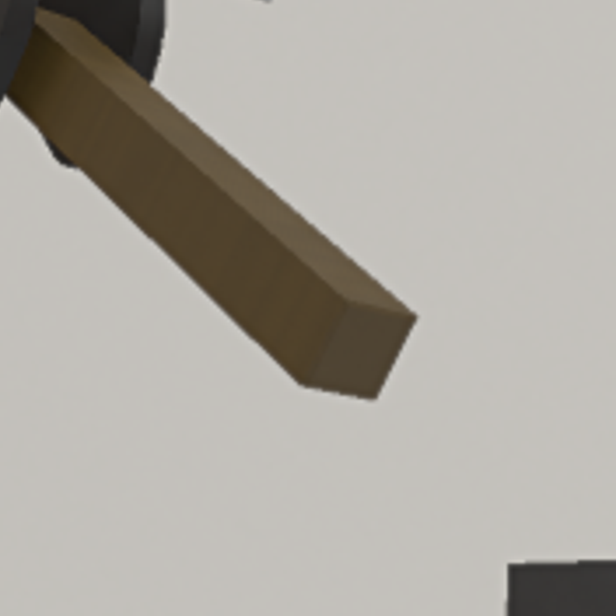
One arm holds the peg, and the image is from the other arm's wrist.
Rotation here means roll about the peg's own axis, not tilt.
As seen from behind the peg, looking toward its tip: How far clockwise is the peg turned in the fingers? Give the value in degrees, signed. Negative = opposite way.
-4
